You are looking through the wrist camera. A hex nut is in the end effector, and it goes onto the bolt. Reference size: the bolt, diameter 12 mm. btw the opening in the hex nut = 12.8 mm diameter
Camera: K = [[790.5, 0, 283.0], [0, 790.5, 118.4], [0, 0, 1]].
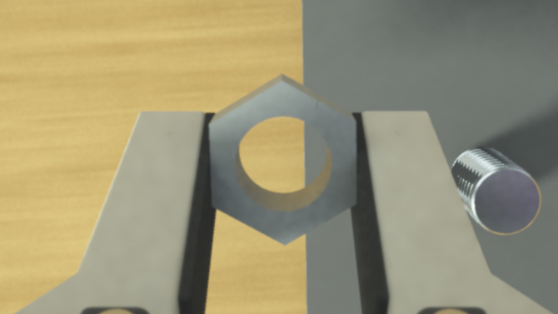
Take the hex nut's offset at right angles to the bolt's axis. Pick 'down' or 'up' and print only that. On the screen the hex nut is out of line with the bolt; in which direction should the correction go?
down
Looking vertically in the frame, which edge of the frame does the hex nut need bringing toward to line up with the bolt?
The bottom edge
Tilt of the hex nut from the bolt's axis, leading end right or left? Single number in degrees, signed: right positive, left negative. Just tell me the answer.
0
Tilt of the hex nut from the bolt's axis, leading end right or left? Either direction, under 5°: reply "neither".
neither
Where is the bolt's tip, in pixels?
[506, 201]
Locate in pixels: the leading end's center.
[283, 149]
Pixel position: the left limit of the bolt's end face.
[472, 201]
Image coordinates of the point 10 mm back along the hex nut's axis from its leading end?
[283, 164]
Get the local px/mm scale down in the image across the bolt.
5.9
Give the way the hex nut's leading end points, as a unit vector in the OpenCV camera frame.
[0.00, -0.15, 0.99]
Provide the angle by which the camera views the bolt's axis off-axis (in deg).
21
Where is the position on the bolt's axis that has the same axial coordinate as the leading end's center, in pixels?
[535, 227]
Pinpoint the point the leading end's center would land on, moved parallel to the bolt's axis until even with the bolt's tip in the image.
[283, 132]
